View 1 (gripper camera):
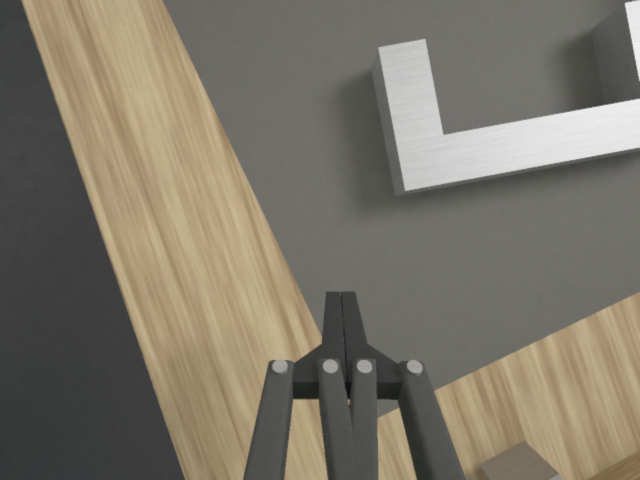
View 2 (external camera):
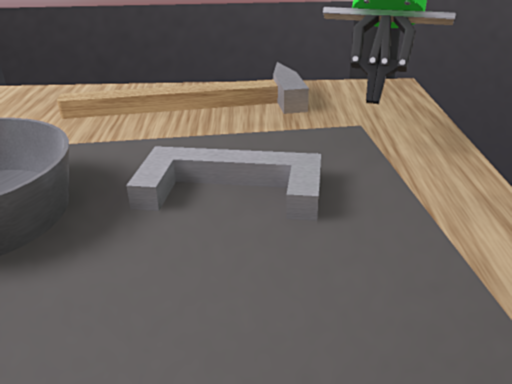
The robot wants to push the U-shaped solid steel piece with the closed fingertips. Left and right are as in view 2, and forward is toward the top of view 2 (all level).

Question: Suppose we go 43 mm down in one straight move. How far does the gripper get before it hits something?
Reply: All the way
